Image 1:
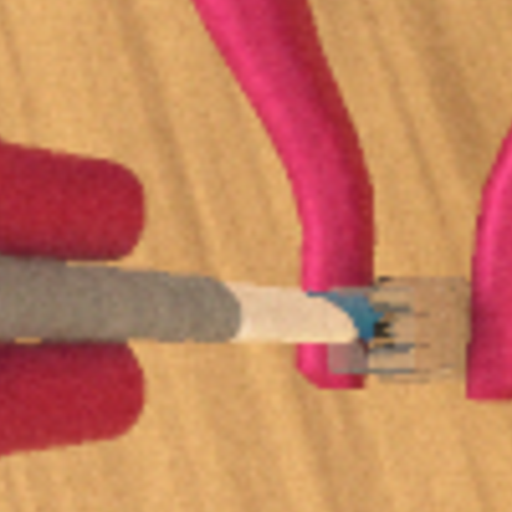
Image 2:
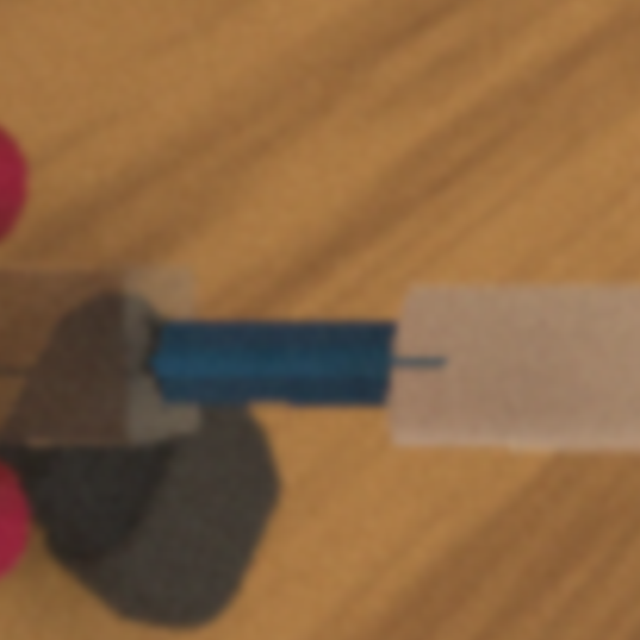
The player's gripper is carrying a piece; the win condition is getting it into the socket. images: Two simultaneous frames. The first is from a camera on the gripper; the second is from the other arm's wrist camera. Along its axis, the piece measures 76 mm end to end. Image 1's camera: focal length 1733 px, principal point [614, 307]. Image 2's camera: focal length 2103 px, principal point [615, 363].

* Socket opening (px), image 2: [162, 352]
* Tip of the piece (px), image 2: [168, 363]
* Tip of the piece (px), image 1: [363, 319]
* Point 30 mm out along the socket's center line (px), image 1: [257, 333]
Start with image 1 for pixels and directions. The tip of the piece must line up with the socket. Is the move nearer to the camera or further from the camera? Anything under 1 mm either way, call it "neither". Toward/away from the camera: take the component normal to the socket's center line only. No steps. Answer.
neither
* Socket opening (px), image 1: [371, 330]
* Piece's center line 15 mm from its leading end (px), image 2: [423, 364]
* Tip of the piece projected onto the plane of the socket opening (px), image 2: [154, 363]
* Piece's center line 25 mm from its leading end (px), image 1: [270, 313]
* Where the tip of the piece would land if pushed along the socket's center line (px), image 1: [366, 319]
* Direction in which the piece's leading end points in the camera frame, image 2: [-0.97, 0.00, 0.24]
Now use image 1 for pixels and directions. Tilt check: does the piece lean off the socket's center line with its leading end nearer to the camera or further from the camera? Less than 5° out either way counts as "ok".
ok
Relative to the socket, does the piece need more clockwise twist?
No.
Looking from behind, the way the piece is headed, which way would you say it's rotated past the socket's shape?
Clockwise.
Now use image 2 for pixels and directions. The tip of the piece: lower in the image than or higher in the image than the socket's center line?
Lower
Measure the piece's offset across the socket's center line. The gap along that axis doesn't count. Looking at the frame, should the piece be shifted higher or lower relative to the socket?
Higher
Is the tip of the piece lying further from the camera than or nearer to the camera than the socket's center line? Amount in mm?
1 mm nearer
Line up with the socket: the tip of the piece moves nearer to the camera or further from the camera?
Further
